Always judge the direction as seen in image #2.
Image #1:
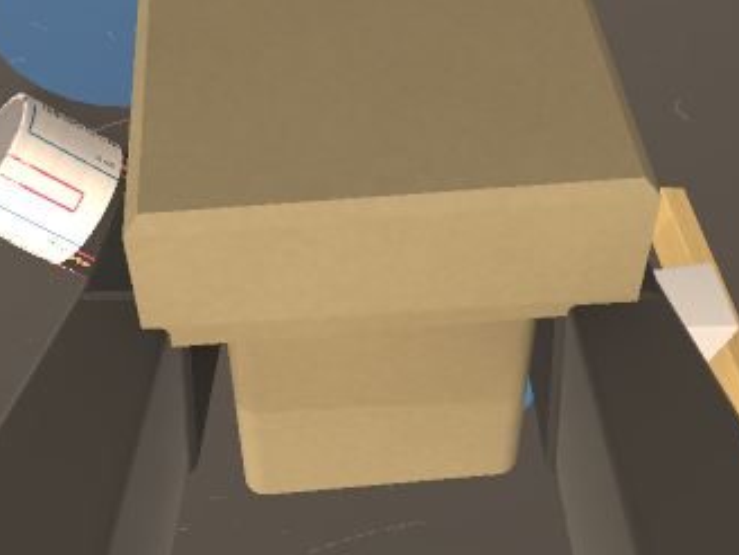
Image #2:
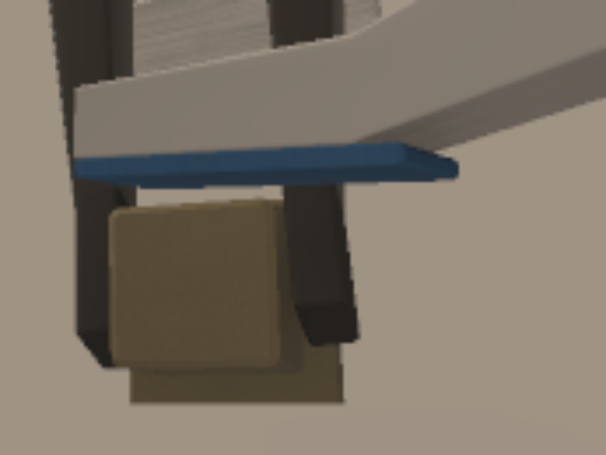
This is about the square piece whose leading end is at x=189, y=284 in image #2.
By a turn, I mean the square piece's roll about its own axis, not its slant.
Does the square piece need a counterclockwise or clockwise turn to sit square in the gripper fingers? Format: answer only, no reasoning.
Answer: Counterclockwise
